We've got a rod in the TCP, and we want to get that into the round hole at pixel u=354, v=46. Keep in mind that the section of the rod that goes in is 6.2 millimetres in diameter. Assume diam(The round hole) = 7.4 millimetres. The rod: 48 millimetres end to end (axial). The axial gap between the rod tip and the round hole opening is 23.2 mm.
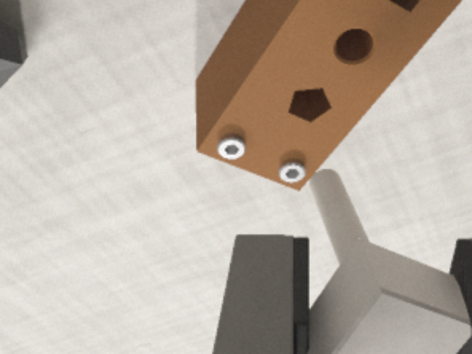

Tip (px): (324, 182)
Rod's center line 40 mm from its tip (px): (381, 317)
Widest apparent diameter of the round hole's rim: 39 px
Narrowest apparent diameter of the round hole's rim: 32 px
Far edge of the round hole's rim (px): (356, 62)
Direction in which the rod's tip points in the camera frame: [-0.21, -0.64, 0.74]
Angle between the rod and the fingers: 16 degrees
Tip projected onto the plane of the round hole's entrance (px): (312, 100)

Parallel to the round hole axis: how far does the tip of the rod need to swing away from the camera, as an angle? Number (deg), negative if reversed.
-14

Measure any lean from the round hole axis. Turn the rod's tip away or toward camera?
toward

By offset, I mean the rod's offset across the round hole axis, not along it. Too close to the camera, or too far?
Too far.

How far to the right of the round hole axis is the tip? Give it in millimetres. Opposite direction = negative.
-10.1

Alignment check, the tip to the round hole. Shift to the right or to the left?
Right

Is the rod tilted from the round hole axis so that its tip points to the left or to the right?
Left

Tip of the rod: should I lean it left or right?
Right.
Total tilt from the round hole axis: 16 degrees
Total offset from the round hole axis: 14.9 mm
